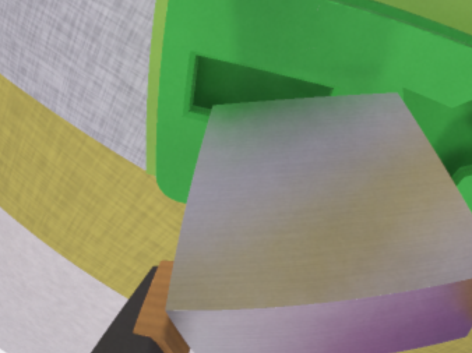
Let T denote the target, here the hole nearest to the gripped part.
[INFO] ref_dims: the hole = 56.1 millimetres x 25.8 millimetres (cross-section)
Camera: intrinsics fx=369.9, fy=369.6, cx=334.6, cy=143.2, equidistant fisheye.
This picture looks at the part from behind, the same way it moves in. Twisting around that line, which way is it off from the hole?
Counterclockwise.
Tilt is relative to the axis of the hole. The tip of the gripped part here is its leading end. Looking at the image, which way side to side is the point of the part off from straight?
Left
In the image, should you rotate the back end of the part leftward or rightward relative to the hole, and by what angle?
Leftward, 7°
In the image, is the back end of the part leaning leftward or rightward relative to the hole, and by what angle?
Rightward, 7°
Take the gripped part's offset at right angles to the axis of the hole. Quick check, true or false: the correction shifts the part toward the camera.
False
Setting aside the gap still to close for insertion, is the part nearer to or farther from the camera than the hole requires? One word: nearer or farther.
nearer
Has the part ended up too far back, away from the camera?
No
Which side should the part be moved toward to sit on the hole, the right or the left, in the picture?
left
